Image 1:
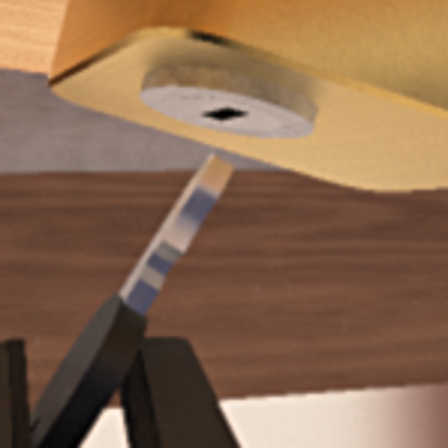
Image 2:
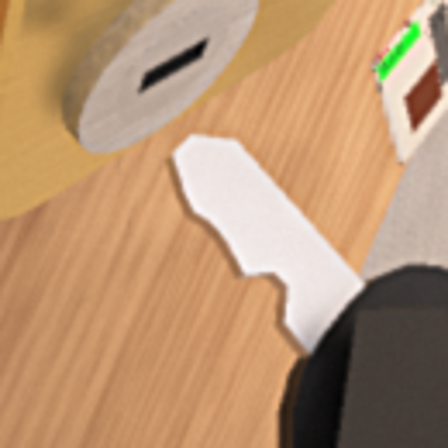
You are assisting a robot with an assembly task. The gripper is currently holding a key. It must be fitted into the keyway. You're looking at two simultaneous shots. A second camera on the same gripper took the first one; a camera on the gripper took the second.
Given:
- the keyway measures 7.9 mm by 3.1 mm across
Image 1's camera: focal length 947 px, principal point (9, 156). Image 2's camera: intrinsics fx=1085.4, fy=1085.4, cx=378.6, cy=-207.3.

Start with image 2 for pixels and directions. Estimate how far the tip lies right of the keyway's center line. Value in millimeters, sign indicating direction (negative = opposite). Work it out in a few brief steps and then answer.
Tip at (178, 147), keyway at (174, 64)
Gap along the axis ≈ 6.7 mm
Pushed straight in, it lands at (130, 95)
Its miss has a component of 53.0 px left
Scale that way ≈ 11.62 px/mm
Offset = 53.0 / 11.62 = 4.6 mm
Answer: -4.6
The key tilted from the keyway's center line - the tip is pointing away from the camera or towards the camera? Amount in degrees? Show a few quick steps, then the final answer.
If it were straight, the key would be seen about 70° from end-on
It's seen about 90° from end-on
Its tail end leans 90 - 70 = 20° away from the camera, so its tip points towards the camera
Answer: 20° towards
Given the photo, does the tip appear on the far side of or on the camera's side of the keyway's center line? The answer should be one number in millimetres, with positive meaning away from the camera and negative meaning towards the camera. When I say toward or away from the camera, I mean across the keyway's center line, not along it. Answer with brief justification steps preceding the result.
Image 2: tip at (178, 147), keyway at (174, 64)
Image 1: tip at (222, 161), keyway at (224, 114)
Let g be the gap along the axis, d the offset away from image 2's camera, and s the offset to the right in image 2
s ≈ -4.6 mm
In image 2 it looks 5.4 mm out along the axis: 0.92 g + 0.39 d + 0.01 s = 5.4
In image 1 it looks 0.9 mm across the axis (right is positive): -0.98 d + 0.18 s = 0.9
Solving: g = 6.7 mm, d = -1.8 mm
Answer: -1.8
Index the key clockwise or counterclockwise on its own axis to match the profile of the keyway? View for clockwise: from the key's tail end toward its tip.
clockwise
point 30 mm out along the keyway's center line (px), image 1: (168, 359)
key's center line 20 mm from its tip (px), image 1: (128, 308)
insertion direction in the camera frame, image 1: [0.25, -0.96, 0.13]
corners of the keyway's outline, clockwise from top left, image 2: (144, 72), (209, 35), (201, 57), (137, 94)
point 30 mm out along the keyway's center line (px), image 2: (411, 312)
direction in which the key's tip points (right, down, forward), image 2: [-0.69, -0.72, 0.11]
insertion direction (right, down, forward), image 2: [-0.72, -0.56, 0.41]
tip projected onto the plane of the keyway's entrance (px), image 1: (234, 106)
